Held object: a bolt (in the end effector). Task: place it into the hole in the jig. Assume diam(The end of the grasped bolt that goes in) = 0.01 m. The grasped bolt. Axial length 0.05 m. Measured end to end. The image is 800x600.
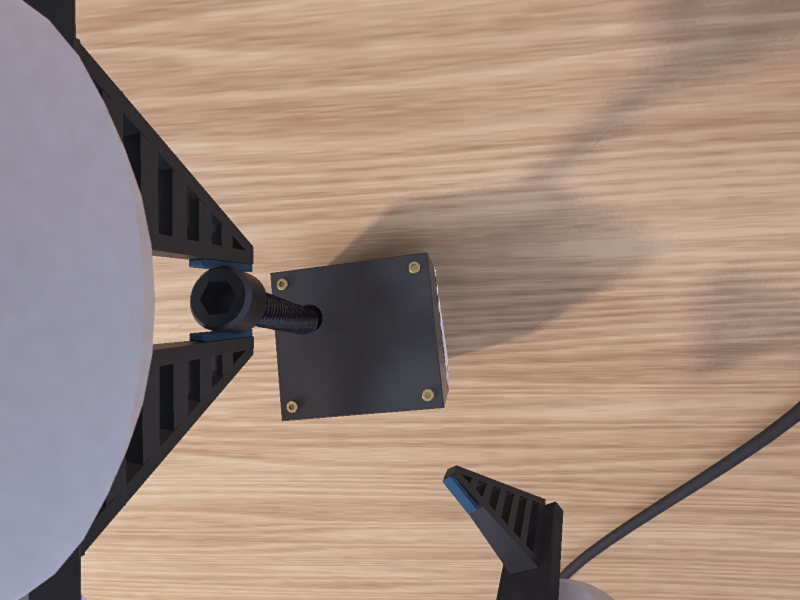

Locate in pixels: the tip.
[305, 321]
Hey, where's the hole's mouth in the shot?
[309, 318]
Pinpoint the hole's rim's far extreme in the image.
[296, 317]
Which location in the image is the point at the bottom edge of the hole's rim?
[308, 332]
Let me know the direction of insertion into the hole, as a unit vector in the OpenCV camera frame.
[0.13, 0.06, 0.99]
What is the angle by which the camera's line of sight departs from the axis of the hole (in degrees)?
23
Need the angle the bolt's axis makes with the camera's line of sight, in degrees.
24
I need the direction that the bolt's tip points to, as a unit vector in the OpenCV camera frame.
[0.13, 0.15, 0.98]
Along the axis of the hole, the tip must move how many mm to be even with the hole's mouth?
14.1 mm
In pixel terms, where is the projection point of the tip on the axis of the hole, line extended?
[293, 317]
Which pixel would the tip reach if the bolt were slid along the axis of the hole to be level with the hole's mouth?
[320, 322]
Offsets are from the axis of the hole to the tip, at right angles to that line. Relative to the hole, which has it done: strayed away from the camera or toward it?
toward
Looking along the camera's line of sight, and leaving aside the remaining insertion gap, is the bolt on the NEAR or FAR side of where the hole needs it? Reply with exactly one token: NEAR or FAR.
NEAR
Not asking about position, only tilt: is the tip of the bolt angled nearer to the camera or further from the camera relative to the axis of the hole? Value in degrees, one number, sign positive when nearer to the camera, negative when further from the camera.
0
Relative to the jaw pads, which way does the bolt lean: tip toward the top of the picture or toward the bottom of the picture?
down
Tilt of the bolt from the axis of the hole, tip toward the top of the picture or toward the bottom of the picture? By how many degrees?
5 deg down
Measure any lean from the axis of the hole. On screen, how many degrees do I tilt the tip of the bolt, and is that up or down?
5°, up
